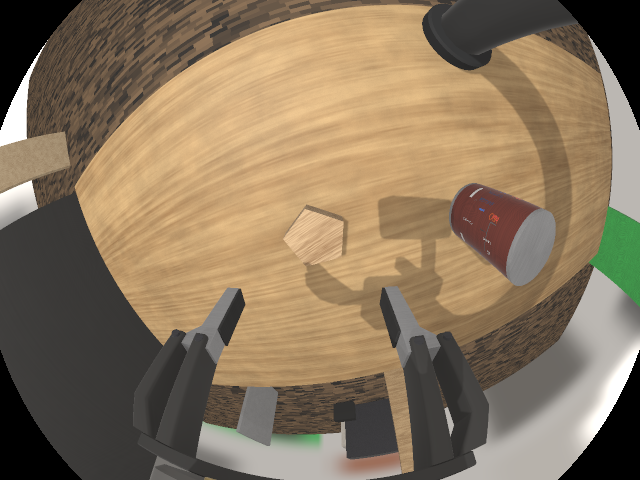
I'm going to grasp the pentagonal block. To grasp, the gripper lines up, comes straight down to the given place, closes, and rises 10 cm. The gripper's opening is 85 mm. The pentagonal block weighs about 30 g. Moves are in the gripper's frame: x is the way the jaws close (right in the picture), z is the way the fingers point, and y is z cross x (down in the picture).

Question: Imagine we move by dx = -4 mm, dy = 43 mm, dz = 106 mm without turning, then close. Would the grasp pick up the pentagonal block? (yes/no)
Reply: no
